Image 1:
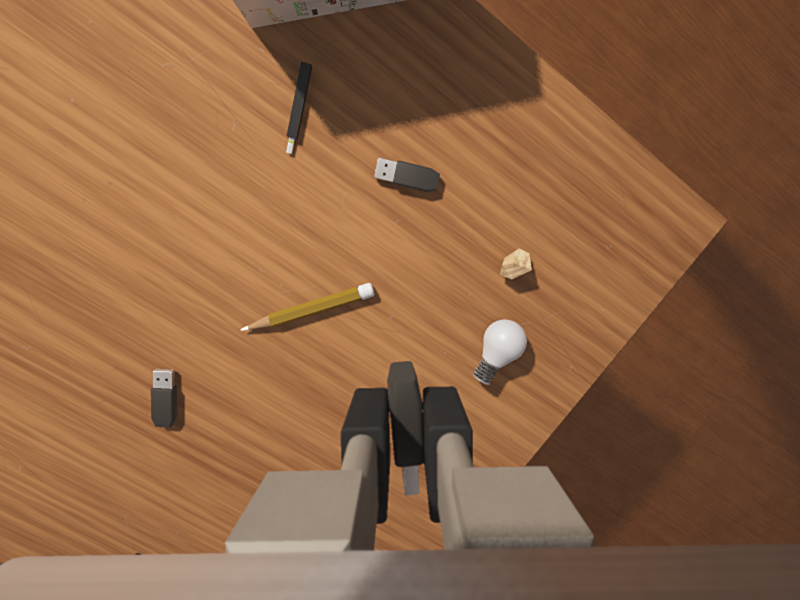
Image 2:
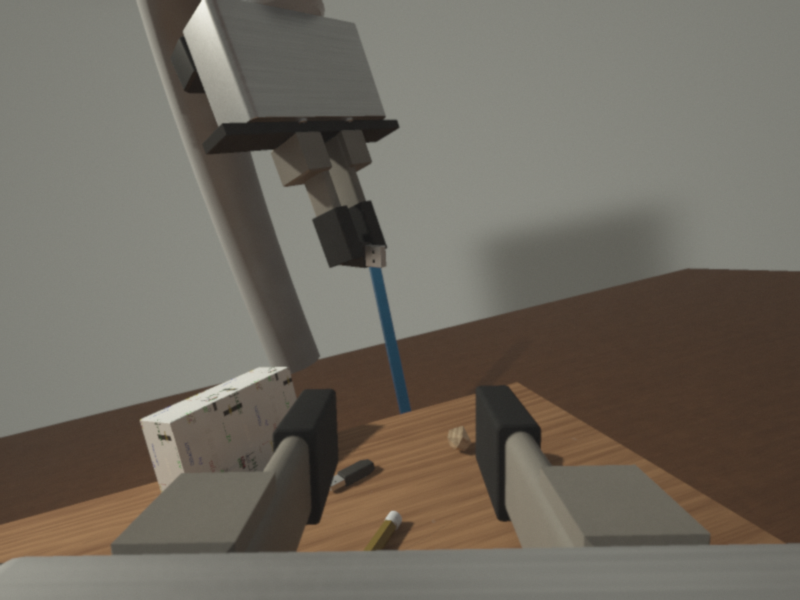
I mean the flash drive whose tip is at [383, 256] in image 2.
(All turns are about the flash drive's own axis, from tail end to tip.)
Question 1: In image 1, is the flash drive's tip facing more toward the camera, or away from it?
Away
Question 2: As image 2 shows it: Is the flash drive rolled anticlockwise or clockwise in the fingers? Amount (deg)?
Clockwise, 5°
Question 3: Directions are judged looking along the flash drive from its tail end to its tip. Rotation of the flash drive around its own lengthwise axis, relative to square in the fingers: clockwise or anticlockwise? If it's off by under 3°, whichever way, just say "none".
Anticlockwise
